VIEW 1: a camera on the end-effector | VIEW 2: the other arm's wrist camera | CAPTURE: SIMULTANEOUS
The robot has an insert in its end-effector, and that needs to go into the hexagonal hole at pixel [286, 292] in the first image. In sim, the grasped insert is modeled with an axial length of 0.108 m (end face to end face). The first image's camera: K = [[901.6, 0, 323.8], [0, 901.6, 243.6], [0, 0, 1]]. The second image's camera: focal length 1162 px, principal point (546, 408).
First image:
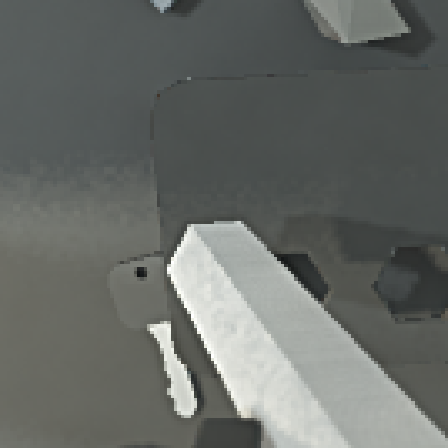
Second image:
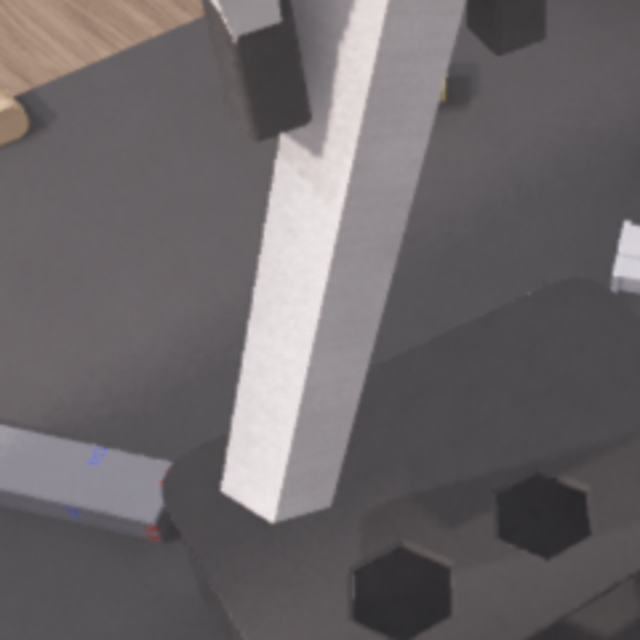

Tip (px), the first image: (217, 265)
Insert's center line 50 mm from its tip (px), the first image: (275, 347)
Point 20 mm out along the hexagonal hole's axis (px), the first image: (286, 317)
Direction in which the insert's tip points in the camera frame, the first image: [-0.31, -0.26, 0.92]
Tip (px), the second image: (279, 475)
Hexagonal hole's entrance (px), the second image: (402, 590)
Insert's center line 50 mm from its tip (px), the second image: (324, 266)
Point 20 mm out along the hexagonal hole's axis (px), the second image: (398, 537)
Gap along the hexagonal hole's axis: 31.2 mm
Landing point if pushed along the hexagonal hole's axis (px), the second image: (298, 564)
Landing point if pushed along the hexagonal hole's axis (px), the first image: (226, 232)
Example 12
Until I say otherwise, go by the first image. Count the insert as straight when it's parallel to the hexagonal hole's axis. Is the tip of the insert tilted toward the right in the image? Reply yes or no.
no
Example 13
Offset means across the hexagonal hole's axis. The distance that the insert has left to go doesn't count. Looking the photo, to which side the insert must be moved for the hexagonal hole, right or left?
Right
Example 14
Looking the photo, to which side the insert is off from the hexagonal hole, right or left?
Left
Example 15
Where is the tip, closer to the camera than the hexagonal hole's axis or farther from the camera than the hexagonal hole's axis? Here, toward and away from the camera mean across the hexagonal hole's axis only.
Closer
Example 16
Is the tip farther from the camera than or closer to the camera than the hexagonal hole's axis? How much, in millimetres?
Closer, 14.0 mm
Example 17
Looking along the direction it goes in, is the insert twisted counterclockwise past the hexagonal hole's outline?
No.
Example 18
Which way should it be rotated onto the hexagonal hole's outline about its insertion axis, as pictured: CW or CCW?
CCW
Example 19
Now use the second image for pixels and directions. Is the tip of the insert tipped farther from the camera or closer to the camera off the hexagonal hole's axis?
Closer
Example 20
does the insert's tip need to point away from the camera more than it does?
yes
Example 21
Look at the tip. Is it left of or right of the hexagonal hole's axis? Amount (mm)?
Left, 19.7 mm
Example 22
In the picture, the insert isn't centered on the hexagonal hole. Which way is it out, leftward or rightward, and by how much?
Leftward, 19.7 mm
